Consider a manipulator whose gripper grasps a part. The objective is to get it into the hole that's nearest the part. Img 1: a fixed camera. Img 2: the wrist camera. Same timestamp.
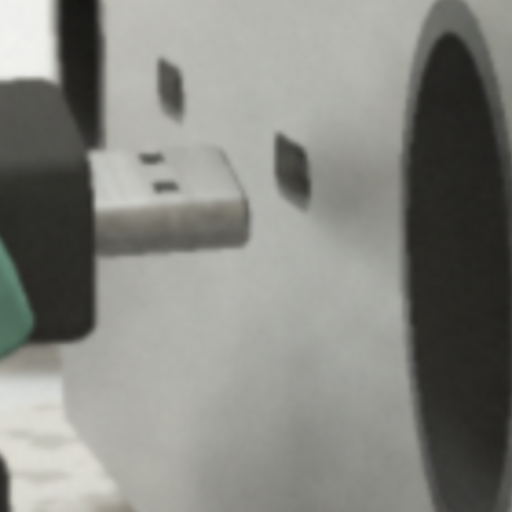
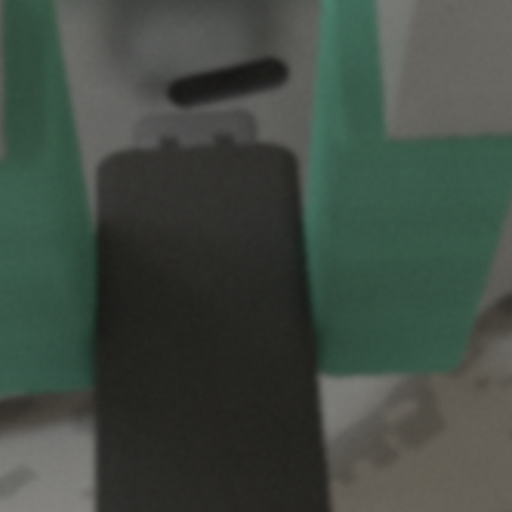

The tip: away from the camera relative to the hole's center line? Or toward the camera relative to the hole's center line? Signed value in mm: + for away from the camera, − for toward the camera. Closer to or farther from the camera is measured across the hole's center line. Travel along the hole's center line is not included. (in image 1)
2.8

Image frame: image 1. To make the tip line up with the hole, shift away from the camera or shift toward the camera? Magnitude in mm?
toward, 2.8 mm

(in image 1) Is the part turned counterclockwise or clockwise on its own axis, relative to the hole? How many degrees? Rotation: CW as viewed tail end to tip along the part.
clockwise, 13°

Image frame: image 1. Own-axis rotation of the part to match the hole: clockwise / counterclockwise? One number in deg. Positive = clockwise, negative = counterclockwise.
-13
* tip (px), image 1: (234, 194)
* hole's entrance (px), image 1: (291, 172)
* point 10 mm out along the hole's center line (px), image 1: (60, 185)
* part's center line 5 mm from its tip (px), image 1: (120, 203)
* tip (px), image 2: (195, 124)
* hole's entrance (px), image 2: (227, 83)
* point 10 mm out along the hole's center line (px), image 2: (233, 178)
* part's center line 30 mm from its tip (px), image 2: (210, 453)
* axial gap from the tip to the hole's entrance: 2.1 mm
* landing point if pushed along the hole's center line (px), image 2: (194, 105)
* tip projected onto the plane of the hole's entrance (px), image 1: (281, 192)
